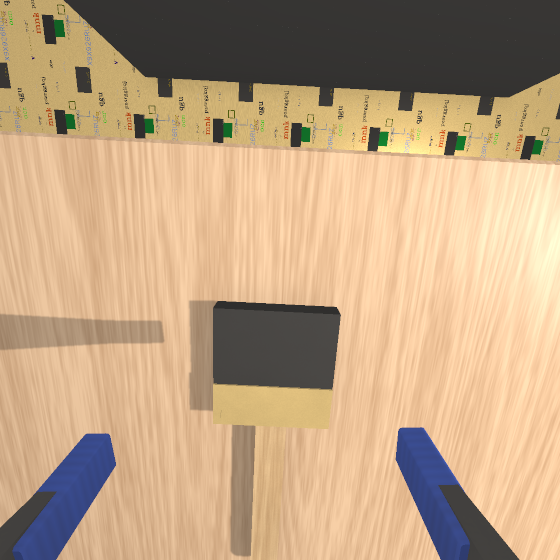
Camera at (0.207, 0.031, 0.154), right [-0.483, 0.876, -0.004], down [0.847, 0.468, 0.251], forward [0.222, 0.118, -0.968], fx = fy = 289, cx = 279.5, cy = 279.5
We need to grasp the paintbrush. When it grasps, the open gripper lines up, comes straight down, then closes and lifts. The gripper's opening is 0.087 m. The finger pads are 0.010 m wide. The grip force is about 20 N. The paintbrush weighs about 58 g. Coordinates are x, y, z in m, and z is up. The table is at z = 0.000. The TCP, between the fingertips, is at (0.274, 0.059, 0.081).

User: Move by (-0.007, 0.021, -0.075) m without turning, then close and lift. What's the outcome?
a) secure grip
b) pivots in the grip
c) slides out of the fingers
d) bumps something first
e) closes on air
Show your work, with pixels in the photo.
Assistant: Open fingertips: (228, 346) and (383, 342)
Their height above the table: 0.006 m
Way in: a finger hits the paintbrush at (214, 360).
Answer: d

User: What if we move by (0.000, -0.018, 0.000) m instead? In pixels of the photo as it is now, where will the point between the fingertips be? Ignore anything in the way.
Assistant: (201, 422)

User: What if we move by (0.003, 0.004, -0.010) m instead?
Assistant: (261, 434)

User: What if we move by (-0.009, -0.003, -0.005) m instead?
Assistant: (262, 410)

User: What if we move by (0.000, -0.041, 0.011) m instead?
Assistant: (108, 417)
